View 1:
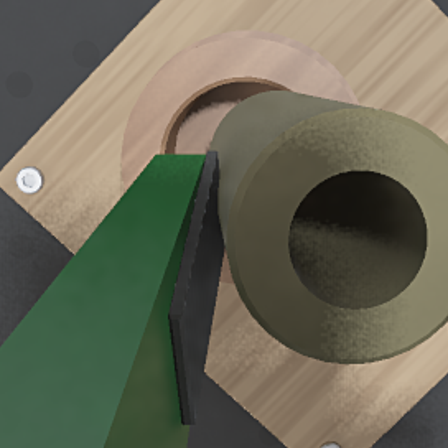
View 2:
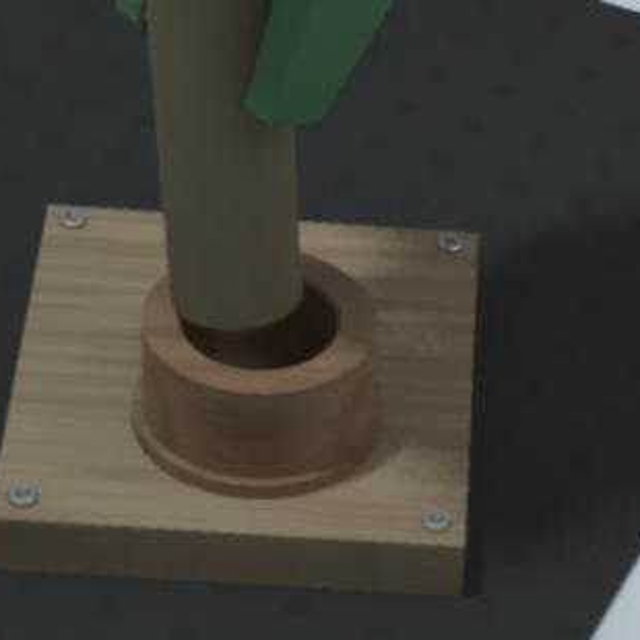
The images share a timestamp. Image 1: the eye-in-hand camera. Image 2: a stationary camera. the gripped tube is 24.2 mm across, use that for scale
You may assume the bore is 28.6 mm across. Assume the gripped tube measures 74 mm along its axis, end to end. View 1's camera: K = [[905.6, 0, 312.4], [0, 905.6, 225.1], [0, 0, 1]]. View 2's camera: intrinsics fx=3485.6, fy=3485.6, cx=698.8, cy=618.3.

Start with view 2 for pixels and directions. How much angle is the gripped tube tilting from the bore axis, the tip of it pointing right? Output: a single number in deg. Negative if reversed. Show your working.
Tip at [236, 292]
50 mm back along its center line: [220, 54]
If it were straight, that would be at [238, 64]
The difference has a component of 19.0 px left
At about 5.79 px/mm, that's 19.0 / 5.79 = 3.3 mm
Its tail end leans asin(3.3 / 50) = 4° that way, so its tip points right
Final answer: 4
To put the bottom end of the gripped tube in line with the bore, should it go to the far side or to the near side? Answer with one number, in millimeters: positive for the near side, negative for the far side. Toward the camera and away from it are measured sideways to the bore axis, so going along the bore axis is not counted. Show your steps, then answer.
Tip at [236, 292], bore at [259, 318]
Gap along the axis ≈ 3.0 mm
Pushed straight in, it lands at [236, 305]
Its miss has a component of 13.2 px to the far side
Scale that way ≈ 3.38 px/mm
Offset = 13.2 / 3.38 = 3.9 mm
Final answer: 3.9
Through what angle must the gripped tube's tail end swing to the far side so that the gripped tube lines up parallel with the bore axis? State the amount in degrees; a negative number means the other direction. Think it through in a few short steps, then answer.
Tip at [236, 292]
50 mm back along its center line: [220, 54]
If it were straight, that would be at [238, 64]
The difference has a component of 11.2 px to the far side
At about 3.26 px/mm, that's 11.2 / 3.26 = 3.4 mm
Its tail end leans asin(3.4 / 50) = 4° that way, so its tip points to the near side
Final answer: -4
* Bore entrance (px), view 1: [246, 164]
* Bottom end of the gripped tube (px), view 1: [279, 161]
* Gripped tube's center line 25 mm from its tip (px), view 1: [296, 178]
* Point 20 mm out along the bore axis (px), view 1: [241, 178]
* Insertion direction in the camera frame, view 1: [-0.04, -0.17, 0.98]
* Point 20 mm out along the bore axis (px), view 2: [261, 231]
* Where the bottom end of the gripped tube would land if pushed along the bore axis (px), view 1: [279, 159]
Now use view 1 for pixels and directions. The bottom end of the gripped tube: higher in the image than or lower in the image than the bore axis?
Higher
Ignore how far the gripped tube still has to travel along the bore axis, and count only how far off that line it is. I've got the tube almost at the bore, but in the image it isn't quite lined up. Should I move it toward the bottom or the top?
bottom
